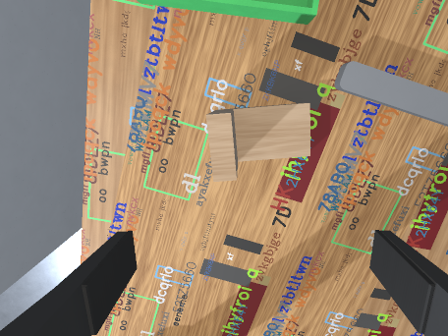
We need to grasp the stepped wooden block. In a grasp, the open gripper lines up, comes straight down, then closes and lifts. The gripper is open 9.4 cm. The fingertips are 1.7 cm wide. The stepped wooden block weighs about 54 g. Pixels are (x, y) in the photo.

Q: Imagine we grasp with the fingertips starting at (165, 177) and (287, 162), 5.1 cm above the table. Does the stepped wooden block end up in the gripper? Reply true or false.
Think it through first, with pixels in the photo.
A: Way in: clear.
The fingers overlap it by 1.7 cm from their tips.
Width at the pads: 1.6 cm
Once gripped, the pads press on it head-on.
Weight: about 54 g
Center of mass: (246, 136), 2.6 cm horizontally from the middle of where it's gripped
The pads can hold that.
Answer: true
